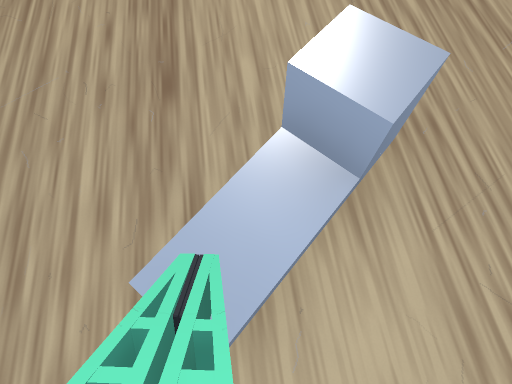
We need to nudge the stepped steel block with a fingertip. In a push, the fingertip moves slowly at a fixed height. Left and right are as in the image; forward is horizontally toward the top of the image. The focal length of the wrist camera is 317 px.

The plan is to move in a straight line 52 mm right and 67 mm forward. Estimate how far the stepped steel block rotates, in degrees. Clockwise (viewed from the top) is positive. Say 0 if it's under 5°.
0

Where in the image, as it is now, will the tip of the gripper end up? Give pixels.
(339, 106)
